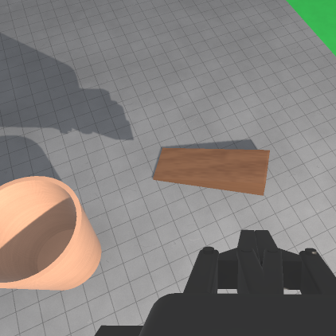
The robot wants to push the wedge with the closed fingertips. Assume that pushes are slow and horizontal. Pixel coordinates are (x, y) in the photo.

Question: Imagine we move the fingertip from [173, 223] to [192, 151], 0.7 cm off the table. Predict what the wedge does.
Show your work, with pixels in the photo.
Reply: In the photo, it goes mostly up.
The center of mass is at [225, 169].
The push's line passes left of the center of mass.
Pushing up, left of the center of mass, turns it clockwise.
Answer: It slides, and turns clockwise by about 35° (seen from above).
